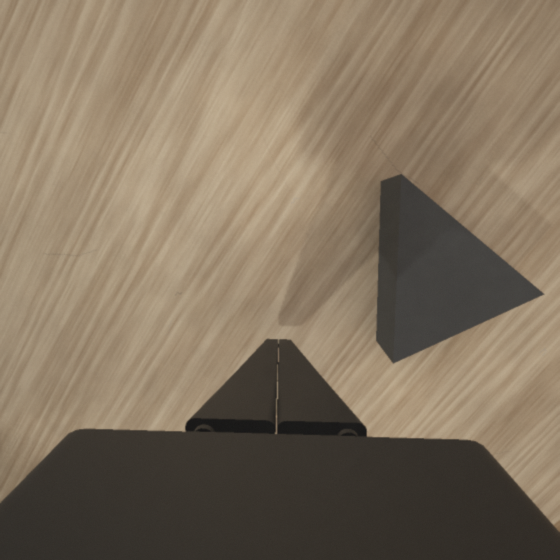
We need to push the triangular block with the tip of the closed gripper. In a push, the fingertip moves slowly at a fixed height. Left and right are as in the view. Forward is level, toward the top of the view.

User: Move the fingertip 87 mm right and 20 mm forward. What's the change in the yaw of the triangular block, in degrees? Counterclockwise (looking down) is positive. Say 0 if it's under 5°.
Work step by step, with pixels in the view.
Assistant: The push goes from (278, 343) to (451, 307).
In the view, it goes mostly right.
The center of mass is at (432, 275). Projected to the push's height, it's at (427, 274).
The push's line passes below the center of mass.
Pushing right, below the center of mass, turns it counterclockwise.
Answer: 52
